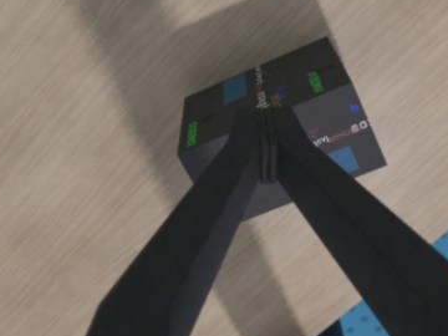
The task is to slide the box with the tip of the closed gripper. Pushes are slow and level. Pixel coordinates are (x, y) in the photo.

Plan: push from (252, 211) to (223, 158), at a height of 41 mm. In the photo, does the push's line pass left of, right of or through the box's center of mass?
Left of it

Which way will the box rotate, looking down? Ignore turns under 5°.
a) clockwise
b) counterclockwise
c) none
a
